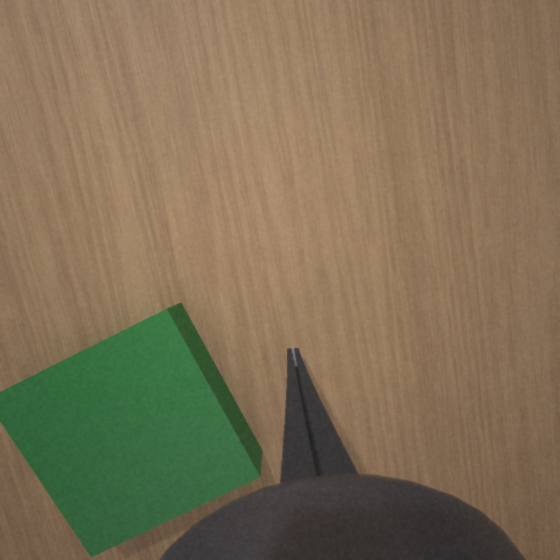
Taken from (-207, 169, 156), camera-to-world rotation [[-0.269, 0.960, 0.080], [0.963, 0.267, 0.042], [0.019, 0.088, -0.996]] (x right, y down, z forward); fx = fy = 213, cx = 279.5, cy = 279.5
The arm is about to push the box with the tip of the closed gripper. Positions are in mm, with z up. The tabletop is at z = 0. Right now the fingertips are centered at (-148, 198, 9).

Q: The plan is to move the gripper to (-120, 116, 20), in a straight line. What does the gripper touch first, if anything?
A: The box

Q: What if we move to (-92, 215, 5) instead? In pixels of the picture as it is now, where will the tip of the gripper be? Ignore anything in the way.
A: (293, 424)

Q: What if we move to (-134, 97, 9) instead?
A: (149, 334)

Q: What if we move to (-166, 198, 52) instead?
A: (308, 355)

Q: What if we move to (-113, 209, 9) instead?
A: (294, 401)

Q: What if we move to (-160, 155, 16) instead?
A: (237, 323)

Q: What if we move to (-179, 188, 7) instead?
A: (291, 307)

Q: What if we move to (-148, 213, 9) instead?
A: (312, 357)
